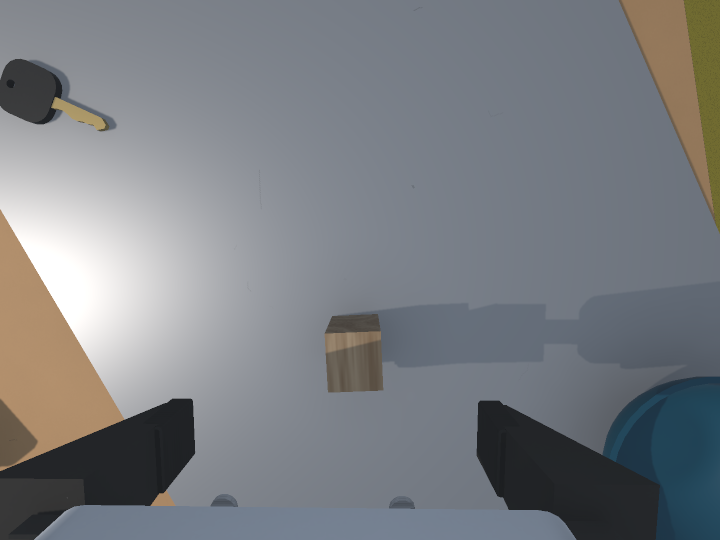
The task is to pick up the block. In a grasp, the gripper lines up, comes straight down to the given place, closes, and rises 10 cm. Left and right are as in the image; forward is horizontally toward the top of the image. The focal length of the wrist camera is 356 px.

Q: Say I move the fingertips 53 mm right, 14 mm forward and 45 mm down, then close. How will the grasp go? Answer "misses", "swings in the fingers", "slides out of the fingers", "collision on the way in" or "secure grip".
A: collision on the way in

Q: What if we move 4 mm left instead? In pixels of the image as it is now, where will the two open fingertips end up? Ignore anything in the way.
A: (183, 426) and (465, 428)

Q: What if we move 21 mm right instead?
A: (257, 426) and (540, 429)

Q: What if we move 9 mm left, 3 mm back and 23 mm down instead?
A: (199, 402) and (434, 404)

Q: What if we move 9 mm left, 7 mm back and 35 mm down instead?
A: (213, 398) and (428, 400)

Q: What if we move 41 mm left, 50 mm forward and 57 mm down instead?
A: (163, 263) and (357, 263)

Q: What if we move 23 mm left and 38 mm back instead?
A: (133, 532) and (406, 535)

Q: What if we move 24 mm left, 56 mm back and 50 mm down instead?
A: (198, 483) and (390, 485)
